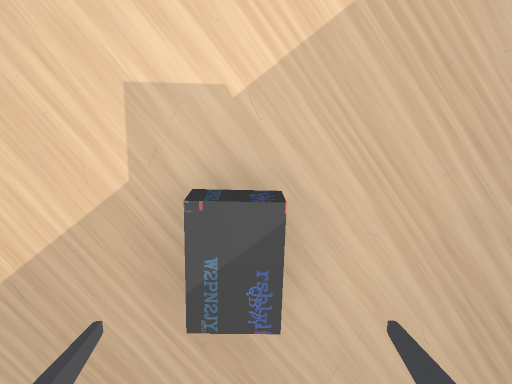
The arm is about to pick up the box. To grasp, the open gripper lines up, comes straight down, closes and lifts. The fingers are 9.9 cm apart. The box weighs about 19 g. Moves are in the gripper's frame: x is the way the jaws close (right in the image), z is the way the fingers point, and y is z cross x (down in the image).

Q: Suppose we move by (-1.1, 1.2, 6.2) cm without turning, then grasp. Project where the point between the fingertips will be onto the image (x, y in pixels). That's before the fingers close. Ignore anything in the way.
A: (226, 276)

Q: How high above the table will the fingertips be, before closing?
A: 0.6 cm

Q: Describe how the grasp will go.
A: It's held firmly, and lifts cleanly.

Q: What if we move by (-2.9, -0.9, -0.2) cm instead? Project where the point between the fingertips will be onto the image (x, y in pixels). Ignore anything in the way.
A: (160, 304)

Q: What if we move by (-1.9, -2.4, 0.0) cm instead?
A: (188, 263)

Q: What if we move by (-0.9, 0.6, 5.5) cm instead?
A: (229, 270)
